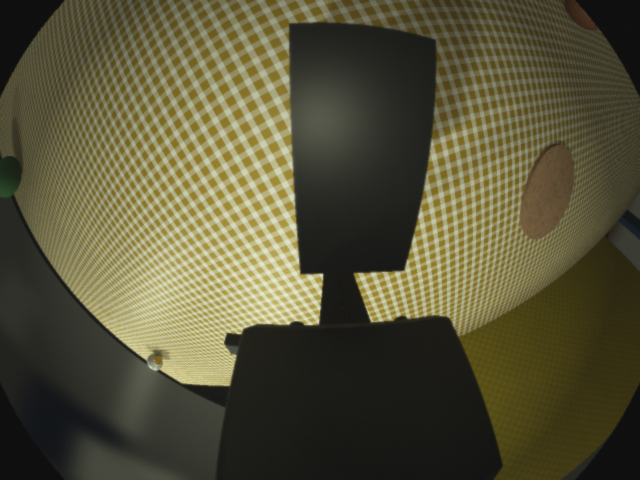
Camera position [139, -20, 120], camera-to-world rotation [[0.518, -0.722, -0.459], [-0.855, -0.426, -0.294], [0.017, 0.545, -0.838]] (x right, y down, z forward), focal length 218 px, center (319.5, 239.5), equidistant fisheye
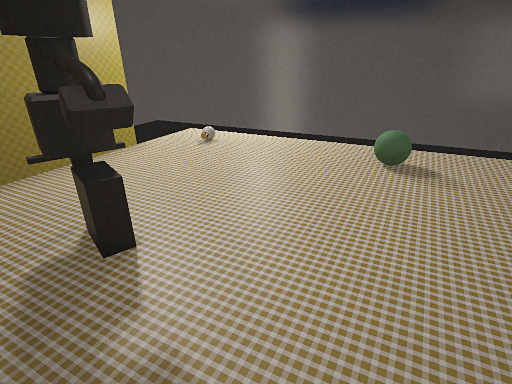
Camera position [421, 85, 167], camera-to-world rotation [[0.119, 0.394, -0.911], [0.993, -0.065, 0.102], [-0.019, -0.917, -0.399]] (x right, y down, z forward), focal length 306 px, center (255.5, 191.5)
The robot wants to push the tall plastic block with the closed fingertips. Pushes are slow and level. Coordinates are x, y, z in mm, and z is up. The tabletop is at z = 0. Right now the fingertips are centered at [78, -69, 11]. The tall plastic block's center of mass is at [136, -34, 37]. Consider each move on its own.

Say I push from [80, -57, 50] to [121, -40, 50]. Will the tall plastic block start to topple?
No

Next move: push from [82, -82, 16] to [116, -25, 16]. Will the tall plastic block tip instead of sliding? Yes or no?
No
